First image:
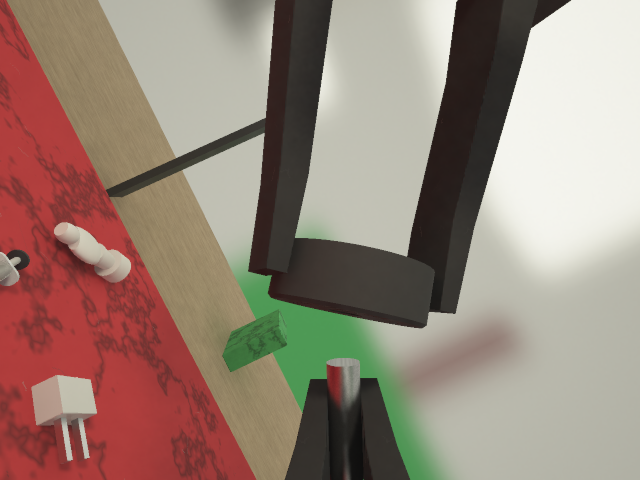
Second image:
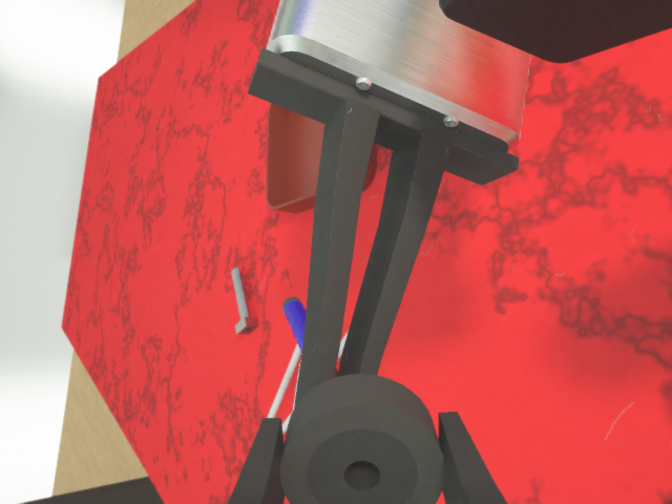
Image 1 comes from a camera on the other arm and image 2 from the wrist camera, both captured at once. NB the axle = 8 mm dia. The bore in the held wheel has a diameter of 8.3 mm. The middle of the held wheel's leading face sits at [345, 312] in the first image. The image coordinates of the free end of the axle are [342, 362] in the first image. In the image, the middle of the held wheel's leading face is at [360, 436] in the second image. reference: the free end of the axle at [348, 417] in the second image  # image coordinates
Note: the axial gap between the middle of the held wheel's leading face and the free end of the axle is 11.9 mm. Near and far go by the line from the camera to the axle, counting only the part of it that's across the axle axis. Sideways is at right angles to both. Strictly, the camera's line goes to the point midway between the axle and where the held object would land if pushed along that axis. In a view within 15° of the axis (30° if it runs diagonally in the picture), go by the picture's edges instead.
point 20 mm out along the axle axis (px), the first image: [340, 278]
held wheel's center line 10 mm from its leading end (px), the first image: [352, 271]
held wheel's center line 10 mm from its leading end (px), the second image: [361, 466]
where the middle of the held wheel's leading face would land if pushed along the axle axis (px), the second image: [347, 411]
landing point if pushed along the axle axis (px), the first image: [346, 364]

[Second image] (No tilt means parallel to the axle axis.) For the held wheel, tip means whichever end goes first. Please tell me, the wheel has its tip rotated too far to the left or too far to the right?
Too far to the right.

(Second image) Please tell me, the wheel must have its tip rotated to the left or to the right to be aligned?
To the left.

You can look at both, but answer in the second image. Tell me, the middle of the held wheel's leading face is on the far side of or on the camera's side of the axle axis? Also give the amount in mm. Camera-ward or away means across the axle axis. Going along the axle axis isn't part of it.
camera's side, 1.9 mm

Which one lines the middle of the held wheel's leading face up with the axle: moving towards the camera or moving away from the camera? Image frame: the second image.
away
